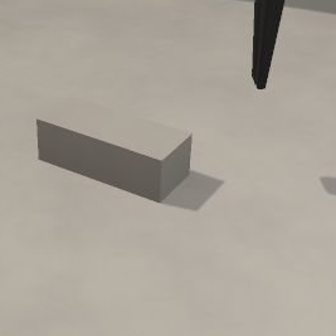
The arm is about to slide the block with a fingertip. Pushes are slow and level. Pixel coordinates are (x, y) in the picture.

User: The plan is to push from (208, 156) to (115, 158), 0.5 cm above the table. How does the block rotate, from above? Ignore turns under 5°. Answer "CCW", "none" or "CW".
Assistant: CW
